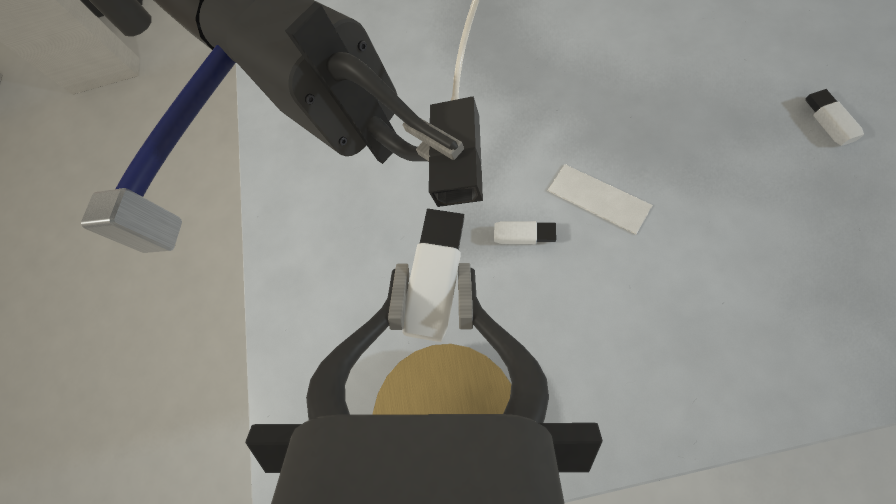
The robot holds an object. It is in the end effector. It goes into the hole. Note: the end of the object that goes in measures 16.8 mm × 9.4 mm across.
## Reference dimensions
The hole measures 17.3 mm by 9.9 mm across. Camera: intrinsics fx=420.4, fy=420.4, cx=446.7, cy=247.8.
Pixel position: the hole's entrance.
[456, 196]
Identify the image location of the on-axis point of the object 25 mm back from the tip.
[435, 267]
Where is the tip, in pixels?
[445, 215]
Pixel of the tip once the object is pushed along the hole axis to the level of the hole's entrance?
[445, 206]
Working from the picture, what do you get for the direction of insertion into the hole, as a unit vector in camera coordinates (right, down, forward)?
[0.00, -0.92, 0.40]
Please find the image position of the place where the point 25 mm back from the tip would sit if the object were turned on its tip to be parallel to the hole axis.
[446, 267]
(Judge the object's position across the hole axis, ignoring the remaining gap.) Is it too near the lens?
No
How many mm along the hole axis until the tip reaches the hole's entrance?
4.7 mm
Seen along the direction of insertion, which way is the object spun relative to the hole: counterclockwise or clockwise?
It's spun clockwise.
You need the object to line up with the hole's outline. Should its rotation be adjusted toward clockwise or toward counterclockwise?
It should be adjusted toward counterclockwise.
